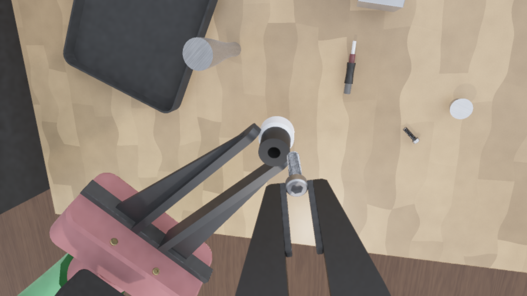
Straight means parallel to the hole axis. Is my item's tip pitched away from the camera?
No.
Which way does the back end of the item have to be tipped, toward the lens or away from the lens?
Toward the lens
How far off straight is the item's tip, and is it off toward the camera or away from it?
4°, toward the camera
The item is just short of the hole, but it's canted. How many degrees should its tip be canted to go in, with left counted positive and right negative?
-5°
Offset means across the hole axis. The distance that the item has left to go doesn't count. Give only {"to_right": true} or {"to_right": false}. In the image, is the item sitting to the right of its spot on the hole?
{"to_right": true}
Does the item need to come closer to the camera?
No.
